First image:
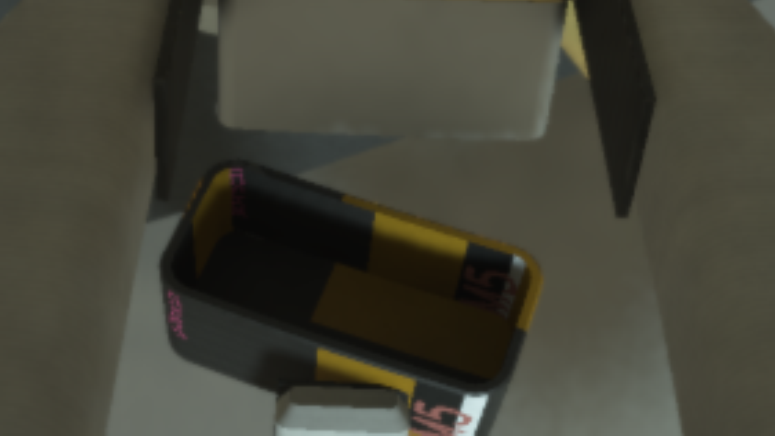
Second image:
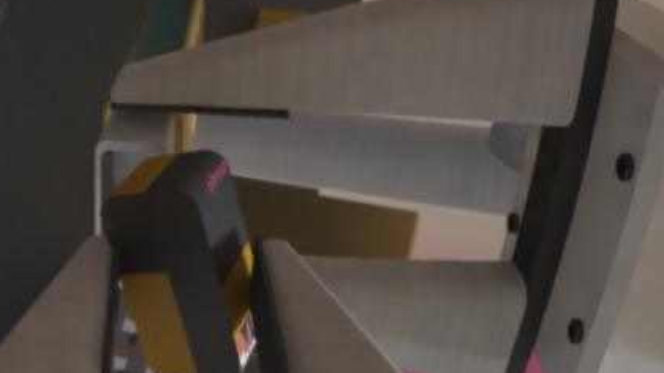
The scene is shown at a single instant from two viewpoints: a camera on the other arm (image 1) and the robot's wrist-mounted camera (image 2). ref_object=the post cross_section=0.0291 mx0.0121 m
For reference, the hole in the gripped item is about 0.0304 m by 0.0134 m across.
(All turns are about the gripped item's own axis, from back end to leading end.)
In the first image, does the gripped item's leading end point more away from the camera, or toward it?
toward
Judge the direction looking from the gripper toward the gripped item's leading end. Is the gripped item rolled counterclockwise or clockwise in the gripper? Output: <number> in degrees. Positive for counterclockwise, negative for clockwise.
18
